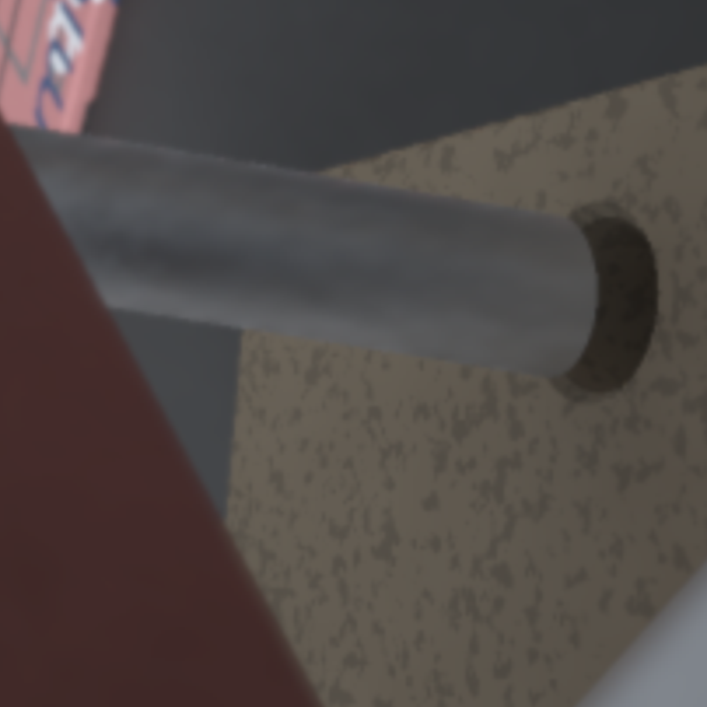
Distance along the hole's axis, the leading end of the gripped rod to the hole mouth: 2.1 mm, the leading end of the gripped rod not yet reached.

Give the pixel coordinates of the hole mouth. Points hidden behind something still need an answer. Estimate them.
(591, 301)

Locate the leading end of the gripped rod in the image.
(549, 295)

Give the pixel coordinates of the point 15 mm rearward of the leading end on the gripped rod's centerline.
(243, 244)

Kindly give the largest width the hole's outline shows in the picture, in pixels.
177

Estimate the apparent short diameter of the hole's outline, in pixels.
111

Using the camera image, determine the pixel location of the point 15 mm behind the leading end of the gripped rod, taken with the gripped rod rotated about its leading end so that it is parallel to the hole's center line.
(252, 227)

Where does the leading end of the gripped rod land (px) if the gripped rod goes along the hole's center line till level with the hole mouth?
(590, 304)

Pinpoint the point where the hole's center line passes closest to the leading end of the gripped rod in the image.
(550, 291)

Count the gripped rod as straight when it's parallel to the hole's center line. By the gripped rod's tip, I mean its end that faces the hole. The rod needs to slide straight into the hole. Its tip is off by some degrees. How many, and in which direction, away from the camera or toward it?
3 degrees, toward the camera.

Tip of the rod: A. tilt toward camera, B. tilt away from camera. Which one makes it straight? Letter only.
B

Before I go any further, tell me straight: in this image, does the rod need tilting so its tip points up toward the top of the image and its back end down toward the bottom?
No

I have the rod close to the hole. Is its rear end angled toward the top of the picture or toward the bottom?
Bottom
